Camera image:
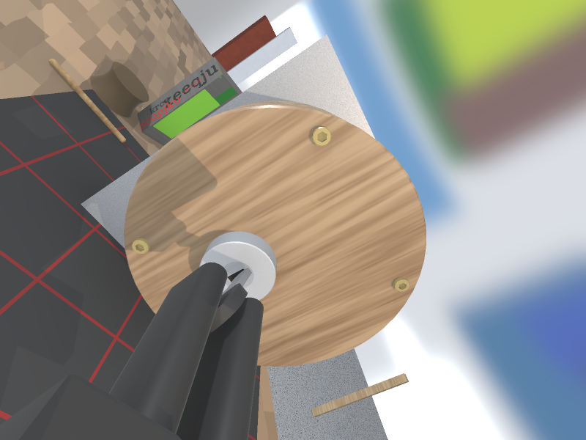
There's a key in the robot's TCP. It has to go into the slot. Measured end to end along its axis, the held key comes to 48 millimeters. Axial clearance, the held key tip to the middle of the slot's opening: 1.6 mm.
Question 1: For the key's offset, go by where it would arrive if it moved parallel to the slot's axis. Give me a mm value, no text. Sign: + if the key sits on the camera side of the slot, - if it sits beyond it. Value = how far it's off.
2.8
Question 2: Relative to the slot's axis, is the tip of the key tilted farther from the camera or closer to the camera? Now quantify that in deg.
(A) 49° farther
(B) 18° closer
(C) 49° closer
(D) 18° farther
D
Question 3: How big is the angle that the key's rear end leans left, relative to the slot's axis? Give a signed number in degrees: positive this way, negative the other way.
8
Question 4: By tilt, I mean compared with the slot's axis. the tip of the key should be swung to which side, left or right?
left
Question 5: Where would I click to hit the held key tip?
[244, 273]
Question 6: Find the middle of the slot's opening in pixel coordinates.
[237, 275]
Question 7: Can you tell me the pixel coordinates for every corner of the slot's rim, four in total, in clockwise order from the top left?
[227, 277], [243, 268], [247, 274], [231, 282]
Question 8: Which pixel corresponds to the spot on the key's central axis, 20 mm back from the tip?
[231, 290]
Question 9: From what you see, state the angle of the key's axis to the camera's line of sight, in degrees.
19
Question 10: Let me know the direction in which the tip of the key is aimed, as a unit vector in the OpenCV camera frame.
[0.04, -0.08, 1.00]
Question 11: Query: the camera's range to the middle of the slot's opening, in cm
12.0 cm
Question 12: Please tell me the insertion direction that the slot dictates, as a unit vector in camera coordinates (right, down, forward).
[-0.01, -0.42, 0.91]
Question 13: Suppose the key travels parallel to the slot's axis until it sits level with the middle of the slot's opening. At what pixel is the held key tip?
[244, 271]
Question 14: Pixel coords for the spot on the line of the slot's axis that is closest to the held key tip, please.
[236, 277]
